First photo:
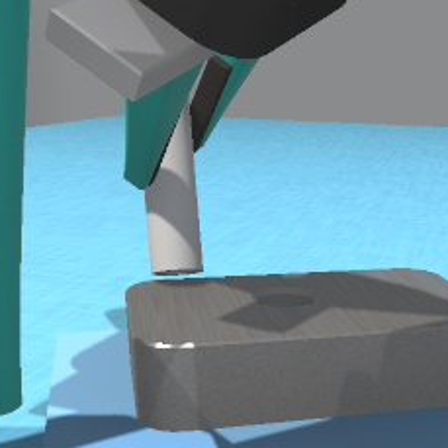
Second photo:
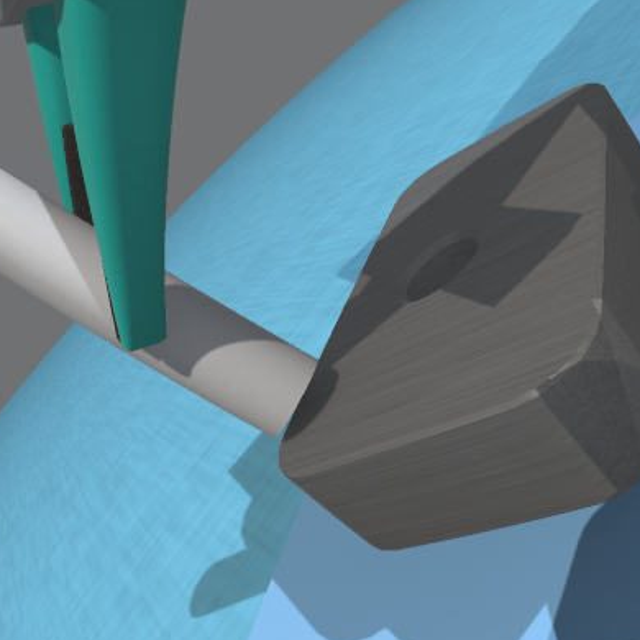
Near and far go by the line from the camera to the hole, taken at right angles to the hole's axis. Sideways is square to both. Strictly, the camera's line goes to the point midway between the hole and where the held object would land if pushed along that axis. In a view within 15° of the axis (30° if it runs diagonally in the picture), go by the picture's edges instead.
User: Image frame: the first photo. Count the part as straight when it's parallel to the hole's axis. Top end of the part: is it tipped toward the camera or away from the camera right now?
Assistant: away
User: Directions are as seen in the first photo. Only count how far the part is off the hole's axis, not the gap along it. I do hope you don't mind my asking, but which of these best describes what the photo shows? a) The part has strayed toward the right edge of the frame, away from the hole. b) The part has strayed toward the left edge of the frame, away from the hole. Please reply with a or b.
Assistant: b
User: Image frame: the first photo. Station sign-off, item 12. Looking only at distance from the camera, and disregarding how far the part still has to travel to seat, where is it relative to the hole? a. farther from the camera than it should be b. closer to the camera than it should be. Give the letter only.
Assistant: a
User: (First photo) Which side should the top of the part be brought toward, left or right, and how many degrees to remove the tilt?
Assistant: Right, 3°
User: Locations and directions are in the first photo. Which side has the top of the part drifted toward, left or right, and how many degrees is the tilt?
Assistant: Left, 3°
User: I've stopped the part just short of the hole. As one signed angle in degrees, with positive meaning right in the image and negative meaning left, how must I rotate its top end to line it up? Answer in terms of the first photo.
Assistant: 3°
